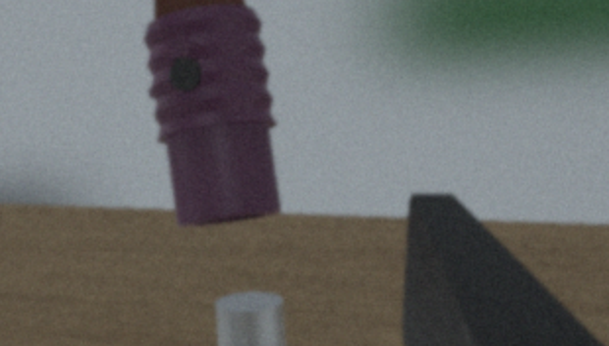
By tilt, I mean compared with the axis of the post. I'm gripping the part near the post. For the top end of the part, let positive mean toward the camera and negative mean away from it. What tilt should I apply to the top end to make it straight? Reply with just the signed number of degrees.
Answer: 16
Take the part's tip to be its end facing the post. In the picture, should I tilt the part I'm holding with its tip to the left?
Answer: Yes
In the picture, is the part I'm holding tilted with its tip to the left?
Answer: No
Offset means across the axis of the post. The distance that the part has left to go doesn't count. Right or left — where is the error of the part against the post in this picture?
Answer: Left
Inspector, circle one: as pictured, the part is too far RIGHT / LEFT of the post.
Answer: Left
